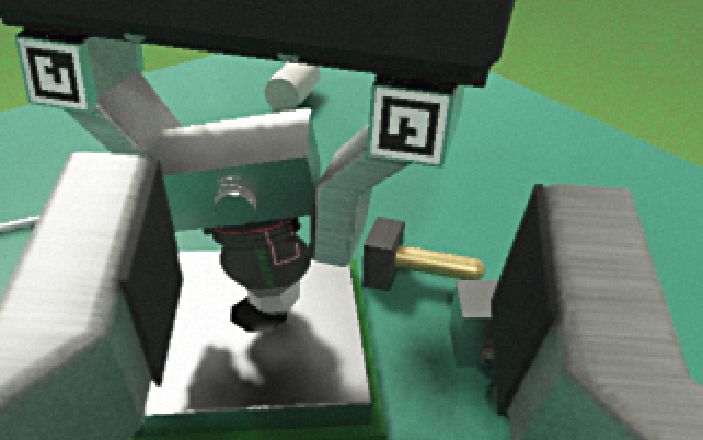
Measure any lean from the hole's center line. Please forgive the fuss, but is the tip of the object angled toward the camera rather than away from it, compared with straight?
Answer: No
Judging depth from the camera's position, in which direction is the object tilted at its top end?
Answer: Toward the camera's position
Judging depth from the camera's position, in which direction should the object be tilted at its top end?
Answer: Away from the camera's position
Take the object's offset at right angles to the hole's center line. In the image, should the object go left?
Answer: Yes
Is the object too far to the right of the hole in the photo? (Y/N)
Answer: Y
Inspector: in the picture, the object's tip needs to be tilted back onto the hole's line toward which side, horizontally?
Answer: Left
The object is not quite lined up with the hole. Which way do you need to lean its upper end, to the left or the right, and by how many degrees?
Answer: To the right, 9.9°
